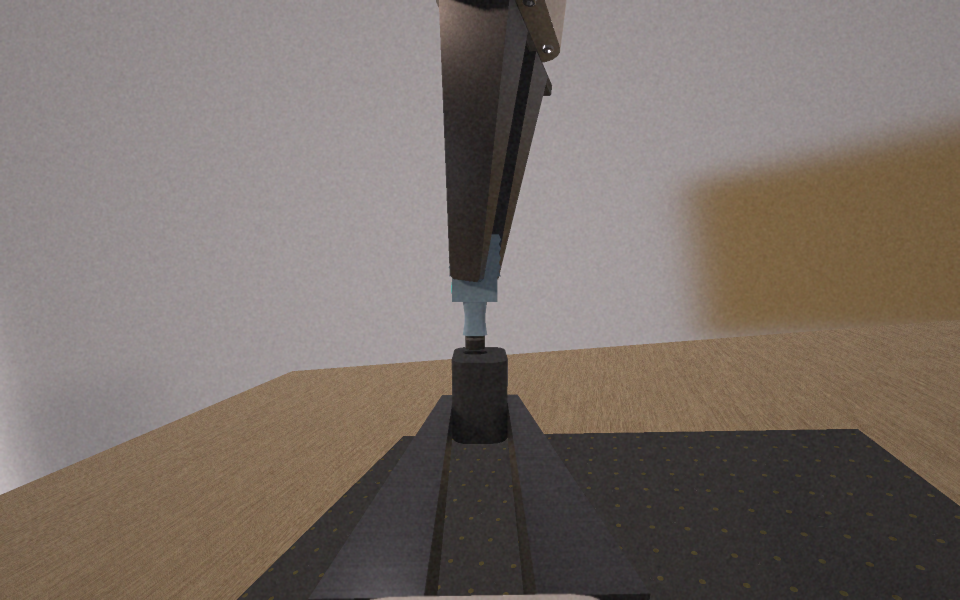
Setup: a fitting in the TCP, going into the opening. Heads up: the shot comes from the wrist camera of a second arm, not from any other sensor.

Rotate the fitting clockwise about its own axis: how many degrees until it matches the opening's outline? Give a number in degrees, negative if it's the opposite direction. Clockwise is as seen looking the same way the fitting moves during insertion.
0
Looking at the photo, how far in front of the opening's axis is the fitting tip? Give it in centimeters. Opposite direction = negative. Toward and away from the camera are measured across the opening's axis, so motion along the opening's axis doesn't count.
0.00
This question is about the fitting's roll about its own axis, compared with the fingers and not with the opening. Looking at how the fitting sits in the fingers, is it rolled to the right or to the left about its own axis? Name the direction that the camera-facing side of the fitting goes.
right
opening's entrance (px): (475, 352)
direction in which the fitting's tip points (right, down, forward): [0.00, 1.00, 0.10]
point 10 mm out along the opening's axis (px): (475, 330)
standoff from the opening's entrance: 0.18 cm
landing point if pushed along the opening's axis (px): (475, 352)
